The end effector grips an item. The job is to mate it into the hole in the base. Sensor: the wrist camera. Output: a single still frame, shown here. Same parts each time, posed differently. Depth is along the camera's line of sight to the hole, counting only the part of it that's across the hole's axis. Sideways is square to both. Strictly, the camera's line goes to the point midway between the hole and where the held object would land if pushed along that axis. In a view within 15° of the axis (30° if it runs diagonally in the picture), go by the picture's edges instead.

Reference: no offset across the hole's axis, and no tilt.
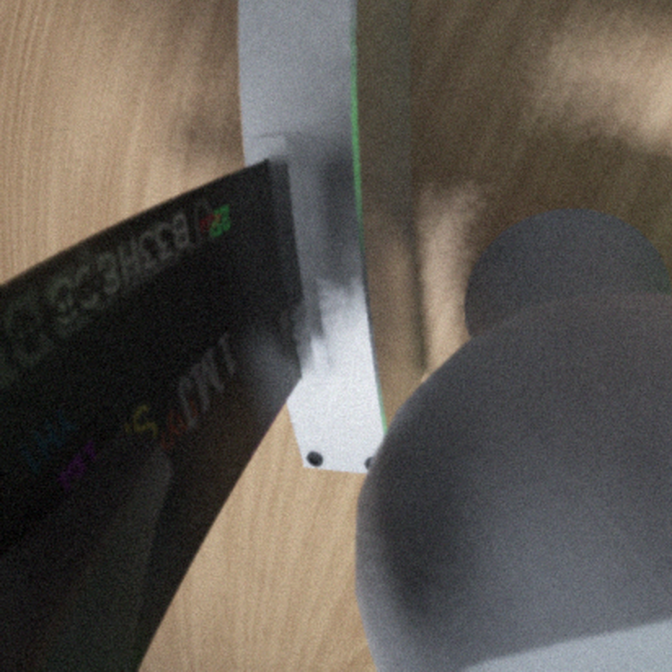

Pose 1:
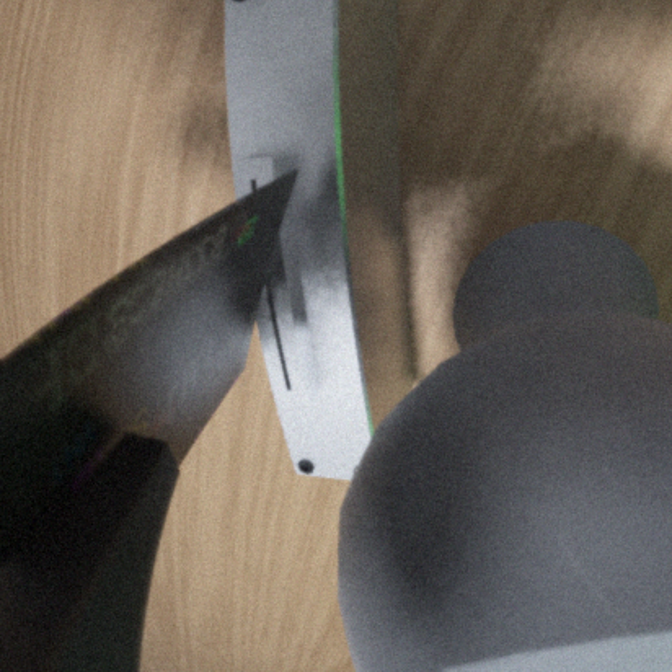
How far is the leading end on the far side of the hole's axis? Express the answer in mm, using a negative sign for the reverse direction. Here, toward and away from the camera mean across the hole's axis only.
-2.8
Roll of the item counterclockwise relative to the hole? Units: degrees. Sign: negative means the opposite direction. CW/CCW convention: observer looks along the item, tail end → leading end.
-25
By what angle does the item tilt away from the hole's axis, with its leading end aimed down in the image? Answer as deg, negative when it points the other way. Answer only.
-2
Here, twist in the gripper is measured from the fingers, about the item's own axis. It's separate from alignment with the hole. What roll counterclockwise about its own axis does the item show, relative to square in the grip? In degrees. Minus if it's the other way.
-25
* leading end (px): (264, 277)

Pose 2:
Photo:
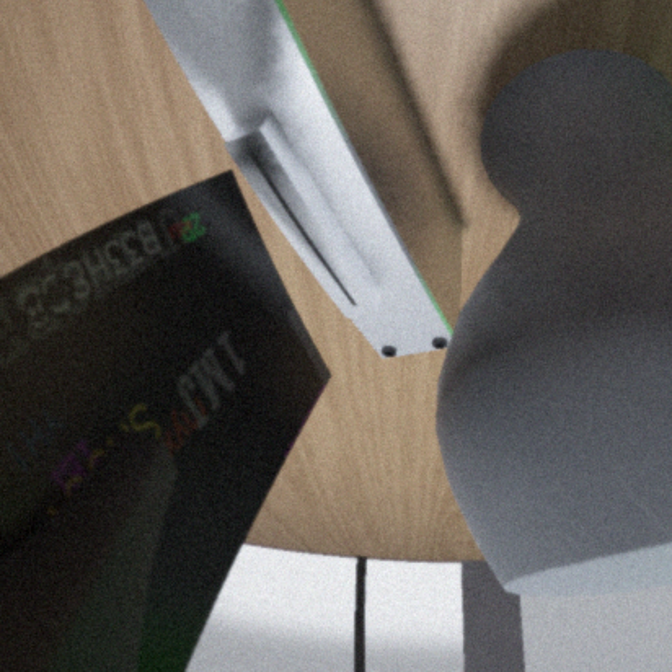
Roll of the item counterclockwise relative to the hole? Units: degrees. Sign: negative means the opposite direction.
5
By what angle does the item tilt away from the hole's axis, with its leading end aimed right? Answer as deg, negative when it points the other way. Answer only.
16
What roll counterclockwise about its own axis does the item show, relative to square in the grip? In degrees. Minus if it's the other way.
20
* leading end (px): (279, 277)

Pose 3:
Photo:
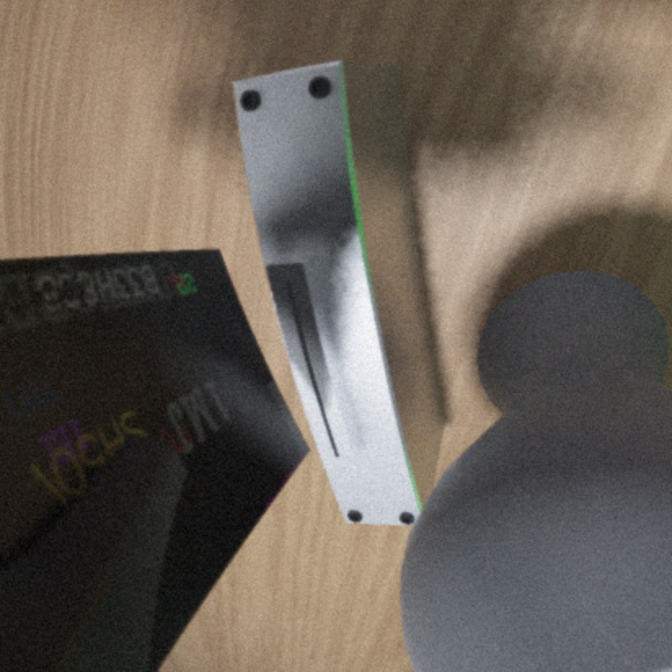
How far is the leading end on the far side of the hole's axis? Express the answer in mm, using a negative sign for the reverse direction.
-3.2
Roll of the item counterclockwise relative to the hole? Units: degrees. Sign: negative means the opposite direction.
18
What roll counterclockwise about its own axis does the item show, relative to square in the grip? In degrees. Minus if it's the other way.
24
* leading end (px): (260, 351)

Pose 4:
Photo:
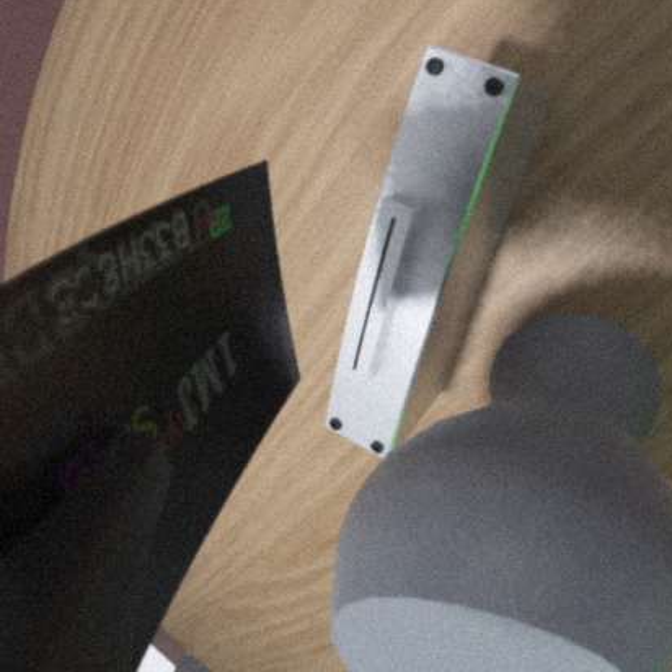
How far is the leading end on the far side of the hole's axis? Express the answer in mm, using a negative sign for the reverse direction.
-9.1
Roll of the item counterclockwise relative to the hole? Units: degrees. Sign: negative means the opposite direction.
19
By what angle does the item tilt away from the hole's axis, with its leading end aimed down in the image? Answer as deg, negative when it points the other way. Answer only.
-11
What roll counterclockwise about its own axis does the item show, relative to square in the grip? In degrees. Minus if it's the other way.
0
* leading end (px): (280, 277)

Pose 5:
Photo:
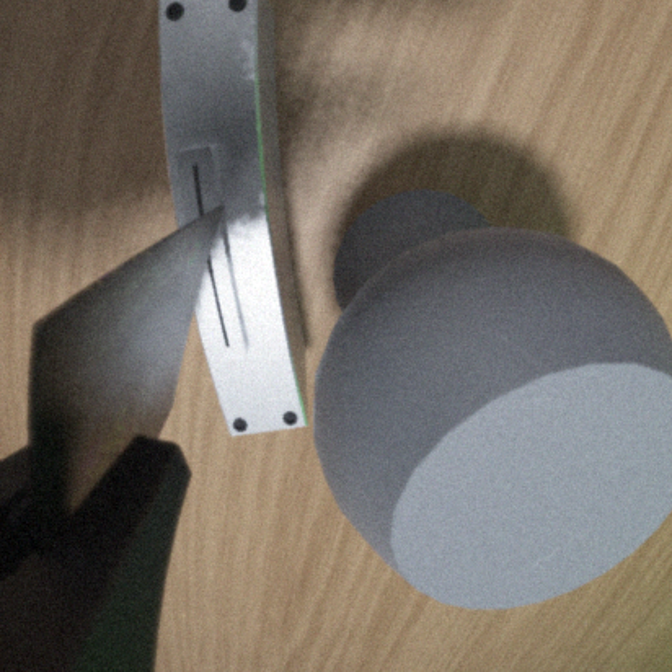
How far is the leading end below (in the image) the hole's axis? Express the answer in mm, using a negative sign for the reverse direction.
4.3
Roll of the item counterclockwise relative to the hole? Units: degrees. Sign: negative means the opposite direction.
-27
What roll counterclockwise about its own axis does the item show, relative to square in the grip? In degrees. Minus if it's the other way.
-24
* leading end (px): (192, 310)
